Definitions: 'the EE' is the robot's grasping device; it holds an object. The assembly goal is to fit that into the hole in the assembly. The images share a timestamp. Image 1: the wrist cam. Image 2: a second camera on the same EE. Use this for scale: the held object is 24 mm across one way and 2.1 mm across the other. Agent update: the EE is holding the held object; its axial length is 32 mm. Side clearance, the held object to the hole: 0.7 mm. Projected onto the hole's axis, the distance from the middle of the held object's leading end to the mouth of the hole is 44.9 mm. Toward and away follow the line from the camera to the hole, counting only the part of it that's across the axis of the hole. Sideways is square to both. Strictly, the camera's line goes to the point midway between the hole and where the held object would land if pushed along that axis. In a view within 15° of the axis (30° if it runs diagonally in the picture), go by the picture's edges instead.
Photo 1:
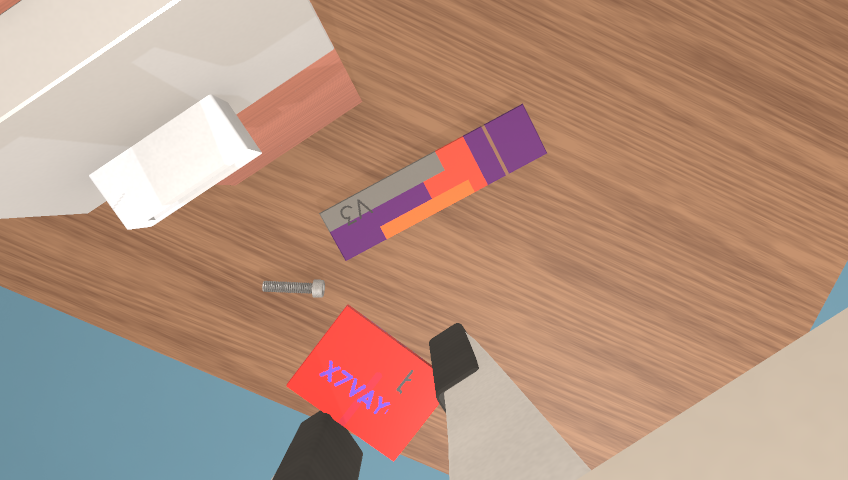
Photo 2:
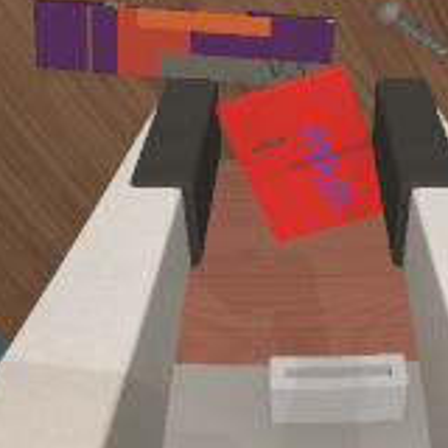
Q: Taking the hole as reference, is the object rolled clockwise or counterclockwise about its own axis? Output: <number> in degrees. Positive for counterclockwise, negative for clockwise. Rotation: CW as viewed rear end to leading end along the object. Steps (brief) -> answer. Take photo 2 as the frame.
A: Across its leading end, its midline runs from (278, 240) to (393, 206)
Matched to the hole, that would run from (277, 240) to (393, 205)
So it's rolled about 1° clockwise
Final answer: -1

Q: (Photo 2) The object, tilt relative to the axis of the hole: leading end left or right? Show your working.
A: Leading end at (335, 223)
30 mm back along its center line: (282, 95)
If it were straight, that would be at (339, 86)
The difference has a component of 57.2 px left
At about 5.68 px/mm, that's 57.2 / 5.68 = 10.1 mm
Its rear end leans asin(10.1 / 30) = 20° that way, so its leading end points right
Final answer: right

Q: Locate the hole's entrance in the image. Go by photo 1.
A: (197, 189)

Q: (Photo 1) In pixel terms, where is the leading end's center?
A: (316, 344)

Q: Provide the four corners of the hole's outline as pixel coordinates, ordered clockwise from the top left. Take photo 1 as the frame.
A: (147, 220), (240, 158), (245, 159), (155, 219)

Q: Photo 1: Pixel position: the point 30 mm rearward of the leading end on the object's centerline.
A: (417, 416)

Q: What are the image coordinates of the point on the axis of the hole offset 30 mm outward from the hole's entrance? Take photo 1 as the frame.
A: (272, 298)

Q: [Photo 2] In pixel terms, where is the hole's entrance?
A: (338, 372)

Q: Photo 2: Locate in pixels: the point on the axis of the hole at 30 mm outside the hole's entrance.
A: (343, 280)

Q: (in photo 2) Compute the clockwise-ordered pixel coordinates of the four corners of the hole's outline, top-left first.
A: (284, 367), (390, 364), (392, 375), (284, 378)

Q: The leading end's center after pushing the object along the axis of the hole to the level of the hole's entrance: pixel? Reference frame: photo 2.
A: (328, 371)

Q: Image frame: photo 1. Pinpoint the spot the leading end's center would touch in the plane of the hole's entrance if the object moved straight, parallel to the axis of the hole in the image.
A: (205, 184)
